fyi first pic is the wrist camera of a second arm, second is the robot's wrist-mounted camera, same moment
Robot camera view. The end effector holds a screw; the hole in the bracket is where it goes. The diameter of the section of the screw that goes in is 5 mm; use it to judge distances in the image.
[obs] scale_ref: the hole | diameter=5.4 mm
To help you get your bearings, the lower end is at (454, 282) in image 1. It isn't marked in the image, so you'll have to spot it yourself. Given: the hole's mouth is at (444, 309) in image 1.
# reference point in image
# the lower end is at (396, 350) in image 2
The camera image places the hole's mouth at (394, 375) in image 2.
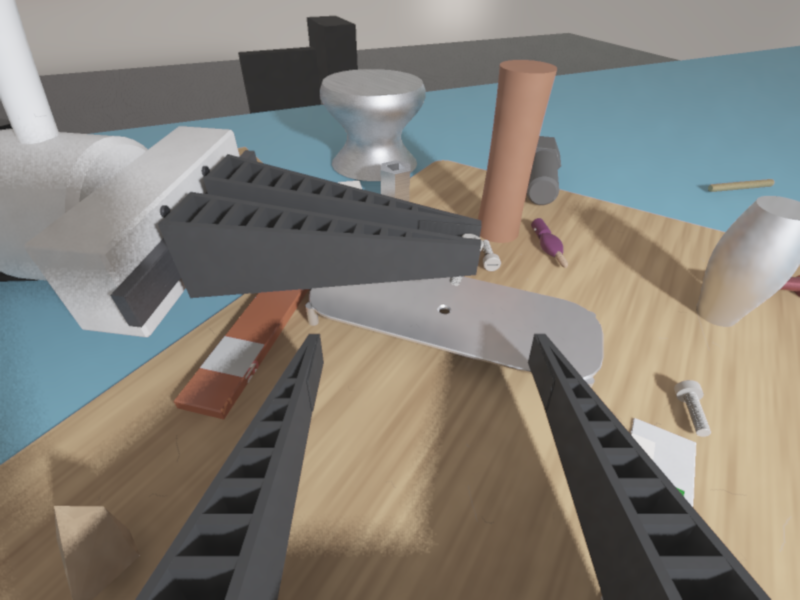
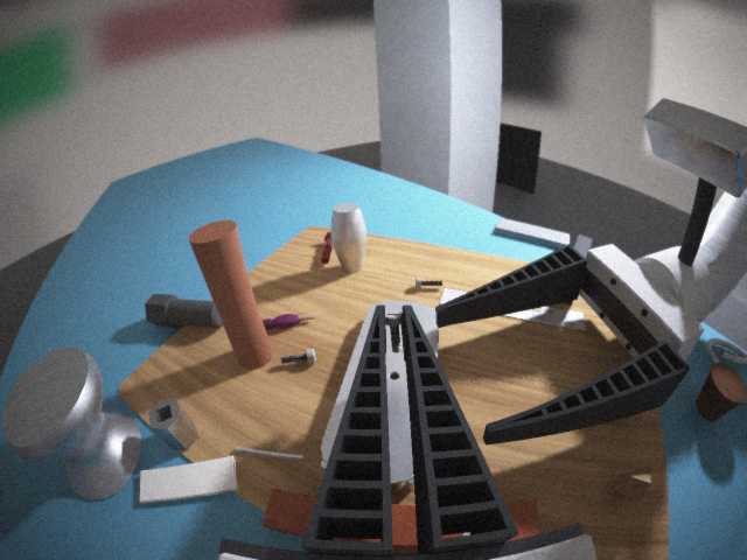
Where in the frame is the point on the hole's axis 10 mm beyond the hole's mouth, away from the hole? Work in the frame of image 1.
(446, 293)

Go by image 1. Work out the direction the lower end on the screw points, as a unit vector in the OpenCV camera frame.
[-0.27, 0.75, 0.60]

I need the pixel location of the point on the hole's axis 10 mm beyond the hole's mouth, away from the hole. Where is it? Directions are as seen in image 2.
(394, 364)

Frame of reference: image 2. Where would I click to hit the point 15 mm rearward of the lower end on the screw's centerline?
(394, 327)

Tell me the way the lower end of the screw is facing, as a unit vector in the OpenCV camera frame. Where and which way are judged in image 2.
[0.11, 0.93, 0.34]

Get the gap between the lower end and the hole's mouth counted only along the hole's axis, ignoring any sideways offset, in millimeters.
18 mm

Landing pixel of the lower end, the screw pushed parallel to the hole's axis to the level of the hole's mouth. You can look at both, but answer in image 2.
(396, 371)

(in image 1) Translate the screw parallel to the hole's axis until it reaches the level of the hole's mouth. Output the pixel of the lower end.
(450, 312)

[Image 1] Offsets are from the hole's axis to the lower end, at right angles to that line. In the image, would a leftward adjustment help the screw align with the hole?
Yes

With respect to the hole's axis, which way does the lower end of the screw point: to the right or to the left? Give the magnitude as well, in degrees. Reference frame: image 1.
Can't tell exactly from this view: probably between 28 degrees left and 1 degree right. A closer look or another angle would help.

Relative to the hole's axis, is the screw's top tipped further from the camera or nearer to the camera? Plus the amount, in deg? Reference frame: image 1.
Can't tell exactly from this view: probably between 18 degrees nearer and 12 degrees further. A closer look or another angle would help.

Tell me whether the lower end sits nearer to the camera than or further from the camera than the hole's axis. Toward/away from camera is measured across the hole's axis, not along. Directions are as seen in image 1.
nearer

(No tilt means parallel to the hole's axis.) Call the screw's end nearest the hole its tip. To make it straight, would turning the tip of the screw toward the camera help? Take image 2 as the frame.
No

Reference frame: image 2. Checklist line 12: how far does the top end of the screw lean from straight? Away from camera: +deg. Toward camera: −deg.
14°
